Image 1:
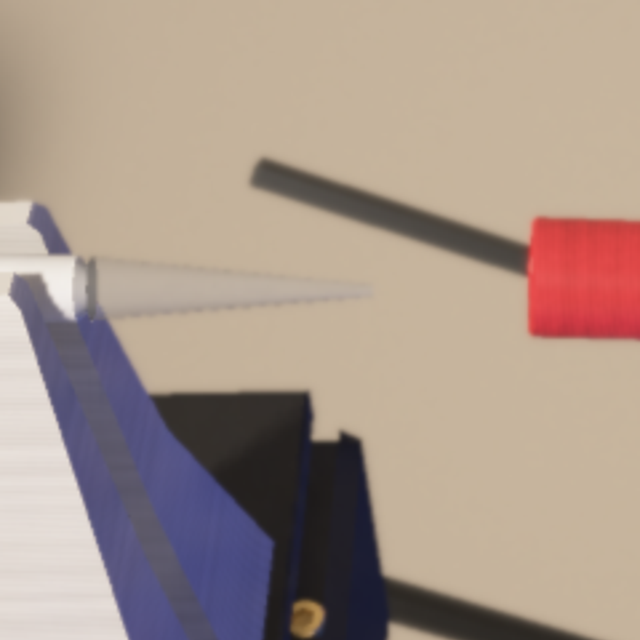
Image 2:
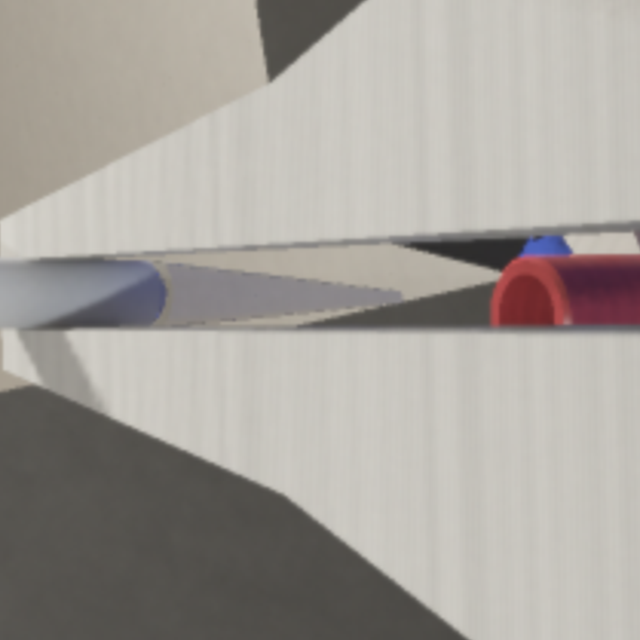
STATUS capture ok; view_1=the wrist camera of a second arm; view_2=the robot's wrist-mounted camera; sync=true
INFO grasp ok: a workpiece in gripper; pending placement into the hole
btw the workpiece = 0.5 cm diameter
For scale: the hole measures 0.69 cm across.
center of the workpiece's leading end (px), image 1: (373,290)
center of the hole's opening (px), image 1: (529,276)
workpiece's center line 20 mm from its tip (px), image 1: (112,288)
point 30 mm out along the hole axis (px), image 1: (147,264)
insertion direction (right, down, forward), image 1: [0.99, 0.03, 0.10]
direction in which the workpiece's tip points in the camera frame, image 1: [0.99, 0.01, 0.13]
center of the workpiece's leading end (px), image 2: (398,297)
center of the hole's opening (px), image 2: (526,316)
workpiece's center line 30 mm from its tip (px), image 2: (53,293)
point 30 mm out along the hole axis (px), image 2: (201,327)
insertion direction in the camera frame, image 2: [0.92, -0.02, 0.40]
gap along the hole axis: 12 mm
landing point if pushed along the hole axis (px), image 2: (526,293)
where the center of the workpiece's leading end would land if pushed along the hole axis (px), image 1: (529,295)
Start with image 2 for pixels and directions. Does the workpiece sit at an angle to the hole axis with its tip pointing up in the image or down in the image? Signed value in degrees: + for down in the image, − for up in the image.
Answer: 2
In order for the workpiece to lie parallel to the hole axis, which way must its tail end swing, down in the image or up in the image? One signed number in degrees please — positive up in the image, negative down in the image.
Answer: -2
